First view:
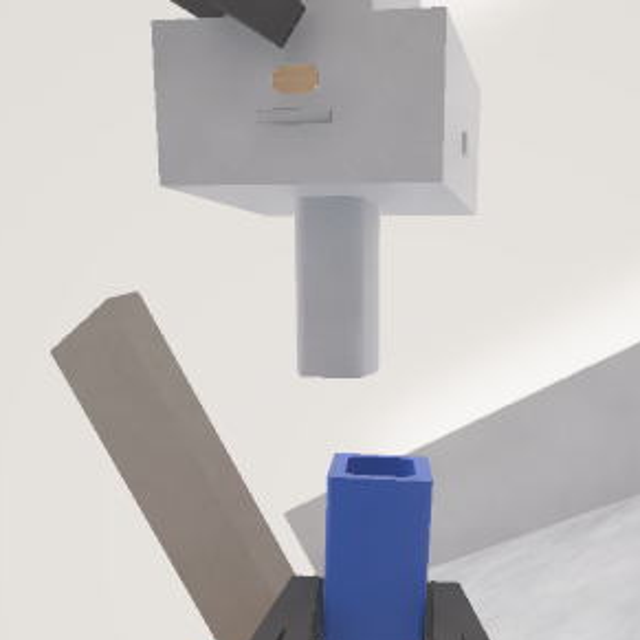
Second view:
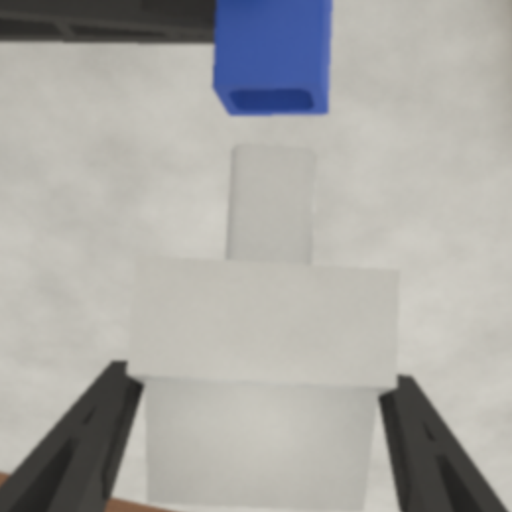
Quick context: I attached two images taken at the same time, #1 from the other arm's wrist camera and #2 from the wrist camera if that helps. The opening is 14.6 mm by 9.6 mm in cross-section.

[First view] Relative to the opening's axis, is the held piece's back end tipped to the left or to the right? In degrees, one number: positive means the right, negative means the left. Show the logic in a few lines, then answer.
Tip at [339, 373]
30 mm back along its center line: [338, 140]
If it were straight, that would be at [346, 140]
The difference has a component of 8.3 px to the left
At about 7.71 px/mm, that's 8.3 / 7.71 = 1.1 mm
Its back end leans asin(1.1 / 30) = 2° that way, so its tip points to the right
So: -2

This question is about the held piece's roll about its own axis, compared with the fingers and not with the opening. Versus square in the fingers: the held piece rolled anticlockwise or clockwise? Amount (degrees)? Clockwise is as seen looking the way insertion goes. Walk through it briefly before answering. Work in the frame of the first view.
Across its tip, its midline runs from [309, 373] to [370, 374]
Square in the fingers, that would run from [309, 373] to [370, 374]
So it's rolled about 0°
So: 0 degrees

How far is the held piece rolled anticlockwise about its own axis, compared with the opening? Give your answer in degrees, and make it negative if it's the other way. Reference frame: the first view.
-11

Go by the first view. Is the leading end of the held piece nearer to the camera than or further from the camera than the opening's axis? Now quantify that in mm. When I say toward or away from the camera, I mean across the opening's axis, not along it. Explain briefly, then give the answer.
The first view: tip at [339, 373], opening at [380, 466]
The second view: tip at [274, 155], opening at [272, 100]
Let g be the gap along the axis, d the offset away from the first view's camera, and s the offset to the right in the first view
s ≈ -6.2 mm
In the first view it looks 12.5 mm out along the axis: 0.98 g + 0.18 d = 12.5
In the second view it looks 0.8 mm across the axis (right is positive): 0.98 d + 0.22 s = 0.8
Solving: g = 12.3 mm, d = 2.2 mm
So: Further, 2.2 mm
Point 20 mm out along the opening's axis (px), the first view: [386, 319]
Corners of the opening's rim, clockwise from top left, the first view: [348, 455], [413, 458], [416, 477], [343, 474]
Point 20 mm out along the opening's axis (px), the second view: [267, 210]
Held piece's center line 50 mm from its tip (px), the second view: [258, 455]
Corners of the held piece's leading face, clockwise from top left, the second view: [233, 143], [315, 148], [312, 166], [234, 162]
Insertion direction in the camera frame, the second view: [0.04, -0.99, 0.11]
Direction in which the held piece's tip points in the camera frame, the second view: [0.05, -0.99, 0.15]
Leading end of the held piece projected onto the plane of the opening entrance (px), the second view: [277, 85]
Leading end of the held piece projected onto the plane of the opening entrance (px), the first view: [336, 461]

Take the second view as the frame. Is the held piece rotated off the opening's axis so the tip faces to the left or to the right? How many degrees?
0 degrees
